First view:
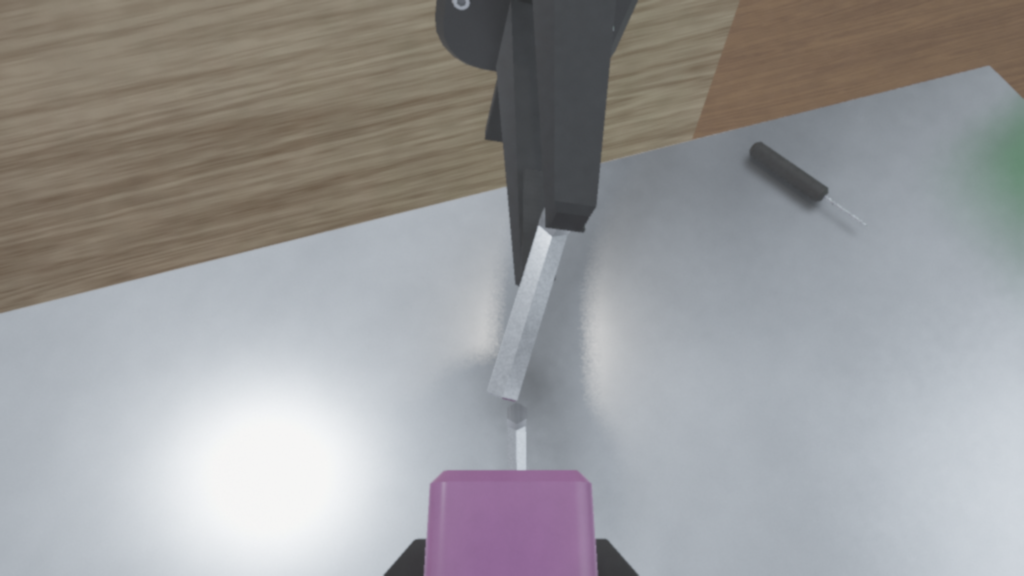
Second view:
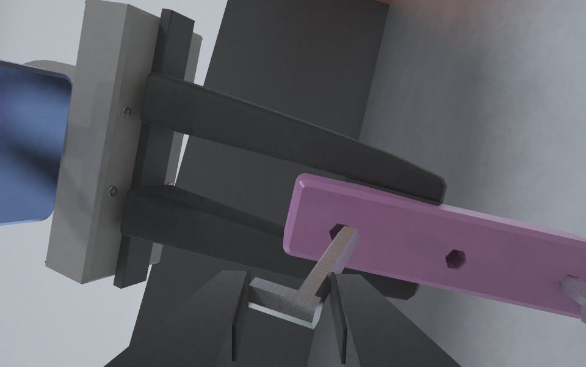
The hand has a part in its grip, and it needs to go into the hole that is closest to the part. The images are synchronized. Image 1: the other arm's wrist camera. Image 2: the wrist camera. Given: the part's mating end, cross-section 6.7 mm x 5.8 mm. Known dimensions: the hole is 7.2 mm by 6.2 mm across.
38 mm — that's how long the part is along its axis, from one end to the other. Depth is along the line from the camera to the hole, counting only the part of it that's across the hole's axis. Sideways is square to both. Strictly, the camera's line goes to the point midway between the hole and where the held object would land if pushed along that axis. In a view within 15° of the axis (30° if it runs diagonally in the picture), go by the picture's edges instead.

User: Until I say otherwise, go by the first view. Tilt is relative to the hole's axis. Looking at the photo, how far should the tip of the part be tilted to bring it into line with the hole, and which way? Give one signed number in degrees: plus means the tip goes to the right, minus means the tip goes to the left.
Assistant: 17°
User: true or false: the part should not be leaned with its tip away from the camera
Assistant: true
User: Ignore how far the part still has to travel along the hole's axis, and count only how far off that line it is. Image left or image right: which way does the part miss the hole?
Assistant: Image left
